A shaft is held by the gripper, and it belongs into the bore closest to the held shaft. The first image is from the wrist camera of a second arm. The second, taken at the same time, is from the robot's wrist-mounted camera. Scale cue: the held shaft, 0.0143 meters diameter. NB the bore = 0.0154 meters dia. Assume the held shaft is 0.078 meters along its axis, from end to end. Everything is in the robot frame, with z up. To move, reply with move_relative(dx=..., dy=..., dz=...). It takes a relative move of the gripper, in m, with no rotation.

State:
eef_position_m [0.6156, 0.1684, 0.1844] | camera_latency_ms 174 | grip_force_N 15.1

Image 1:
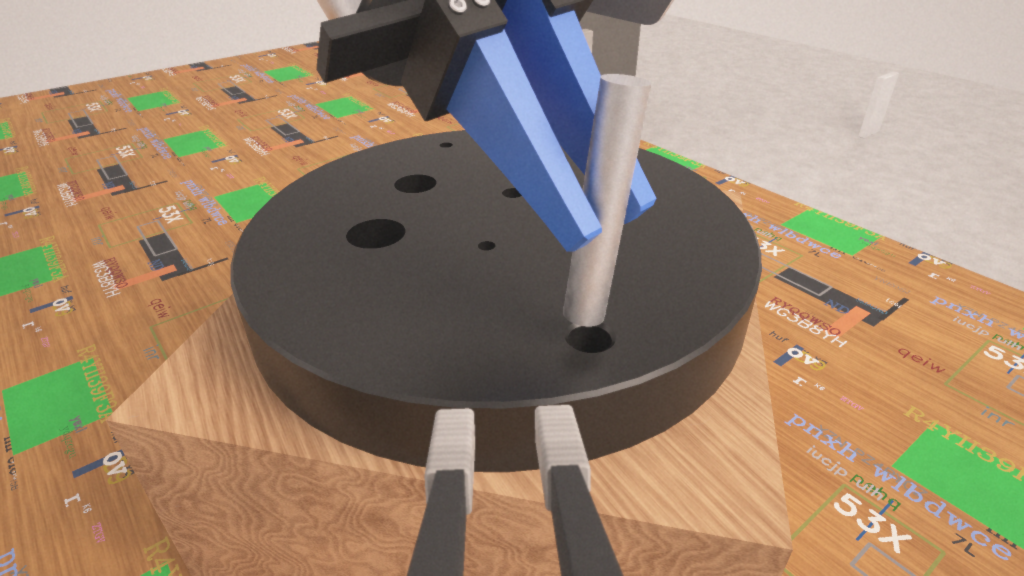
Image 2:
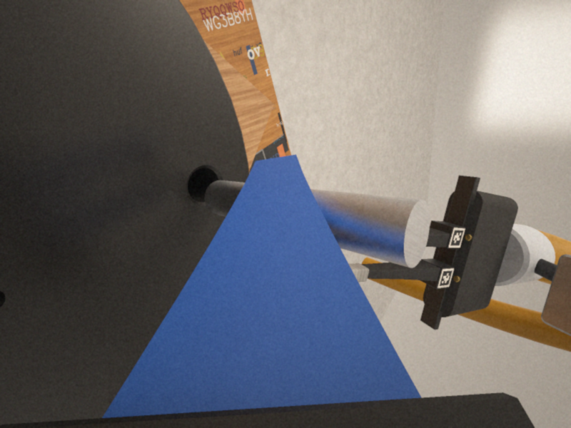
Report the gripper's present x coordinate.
0.6156 m
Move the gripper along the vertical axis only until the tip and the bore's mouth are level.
move_relative(dx=0.0000, dy=0.0000, dz=-0.0104)
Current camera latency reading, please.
174 ms
